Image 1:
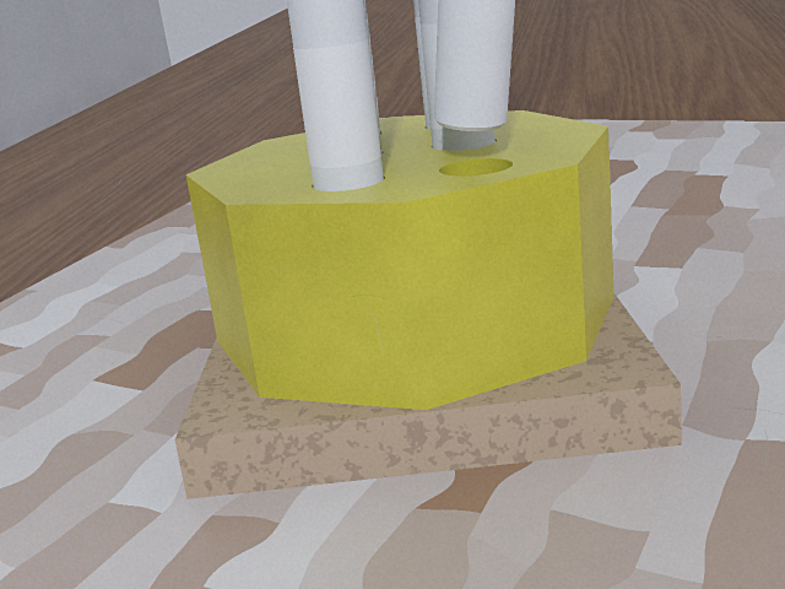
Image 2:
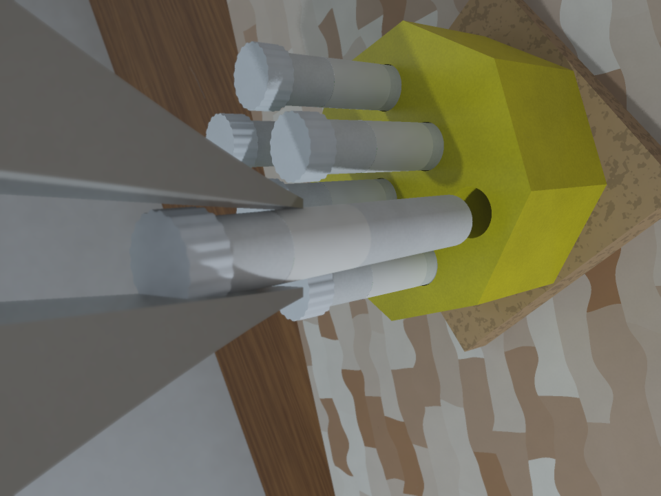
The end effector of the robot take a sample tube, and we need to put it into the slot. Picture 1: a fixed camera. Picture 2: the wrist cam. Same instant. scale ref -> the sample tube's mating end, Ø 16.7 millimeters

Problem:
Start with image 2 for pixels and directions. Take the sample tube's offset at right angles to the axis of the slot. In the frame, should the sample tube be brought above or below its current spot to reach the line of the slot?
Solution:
Above

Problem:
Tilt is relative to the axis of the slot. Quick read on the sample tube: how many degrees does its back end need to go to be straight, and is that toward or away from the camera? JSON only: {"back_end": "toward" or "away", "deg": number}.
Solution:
{"back_end": "away", "deg": 9}

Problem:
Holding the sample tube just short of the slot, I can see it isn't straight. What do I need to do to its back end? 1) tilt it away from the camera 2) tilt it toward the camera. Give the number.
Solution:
1
